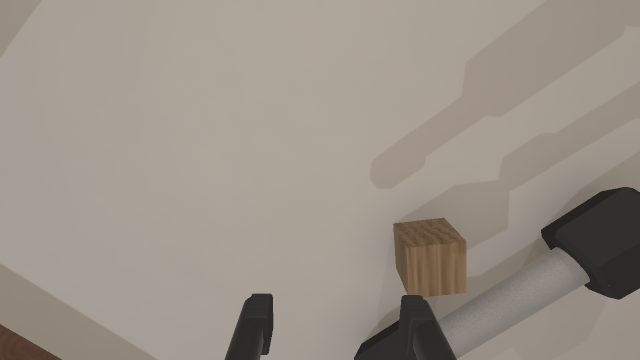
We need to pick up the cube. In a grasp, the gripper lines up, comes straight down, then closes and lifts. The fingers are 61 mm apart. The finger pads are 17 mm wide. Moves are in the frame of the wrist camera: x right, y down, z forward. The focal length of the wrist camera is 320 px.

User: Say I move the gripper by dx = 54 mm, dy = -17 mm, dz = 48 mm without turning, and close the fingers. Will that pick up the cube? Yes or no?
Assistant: Yes
